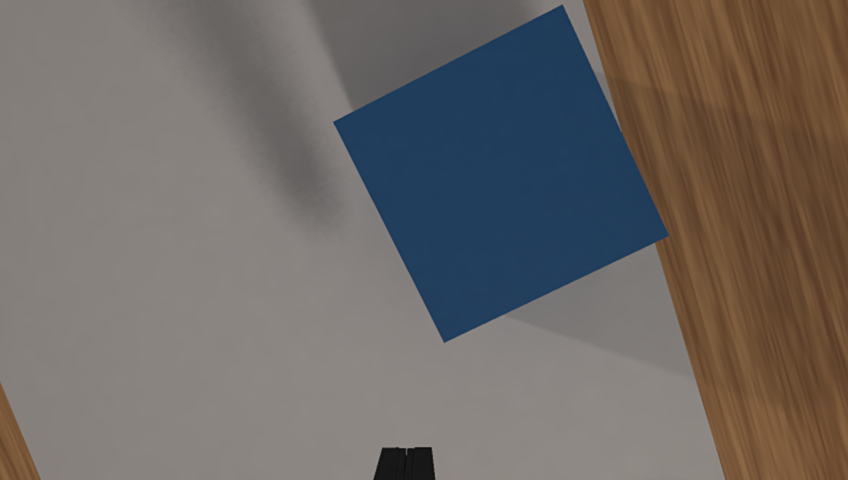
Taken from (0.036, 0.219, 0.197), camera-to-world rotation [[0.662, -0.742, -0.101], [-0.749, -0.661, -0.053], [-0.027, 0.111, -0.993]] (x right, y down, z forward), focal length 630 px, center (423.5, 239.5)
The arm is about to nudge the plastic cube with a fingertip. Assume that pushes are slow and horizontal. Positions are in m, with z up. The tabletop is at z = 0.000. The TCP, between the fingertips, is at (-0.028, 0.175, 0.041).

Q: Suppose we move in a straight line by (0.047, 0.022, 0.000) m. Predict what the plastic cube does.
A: It slides along with almost no turn.

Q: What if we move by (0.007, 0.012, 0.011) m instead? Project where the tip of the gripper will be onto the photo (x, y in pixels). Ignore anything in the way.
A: (385, 436)

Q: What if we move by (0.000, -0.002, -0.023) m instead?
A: (417, 434)
